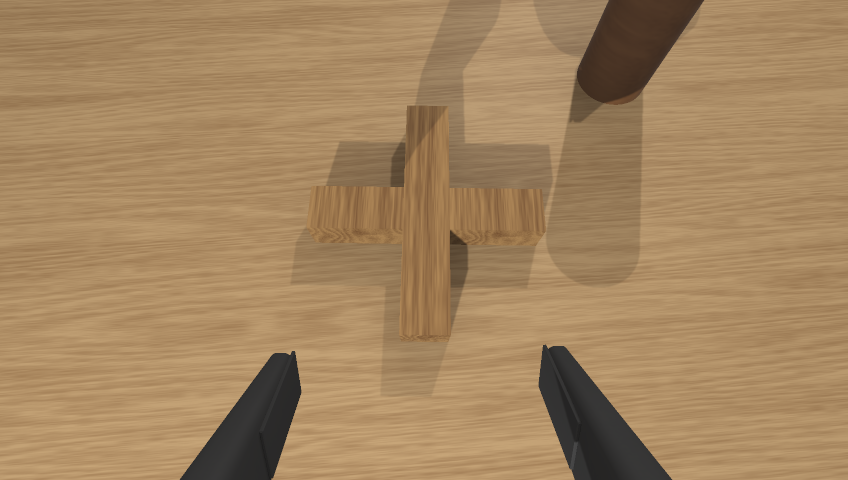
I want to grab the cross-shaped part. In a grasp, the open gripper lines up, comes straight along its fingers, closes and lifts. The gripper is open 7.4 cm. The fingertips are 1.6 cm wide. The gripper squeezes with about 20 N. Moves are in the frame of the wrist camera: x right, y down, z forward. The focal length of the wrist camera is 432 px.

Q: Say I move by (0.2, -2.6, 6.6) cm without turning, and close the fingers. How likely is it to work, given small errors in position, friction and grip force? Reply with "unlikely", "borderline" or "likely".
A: unlikely

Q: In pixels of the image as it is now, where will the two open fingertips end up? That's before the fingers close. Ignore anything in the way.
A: (344, 270) and (505, 266)

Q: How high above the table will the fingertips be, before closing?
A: 3.2 cm

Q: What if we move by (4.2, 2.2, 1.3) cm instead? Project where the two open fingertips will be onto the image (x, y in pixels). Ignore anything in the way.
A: (436, 426) and (655, 420)

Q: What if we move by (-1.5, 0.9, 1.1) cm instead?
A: (262, 388) and (486, 382)

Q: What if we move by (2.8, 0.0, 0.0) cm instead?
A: (390, 371) and (631, 365)

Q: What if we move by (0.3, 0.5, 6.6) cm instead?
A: (347, 338) and (508, 334)
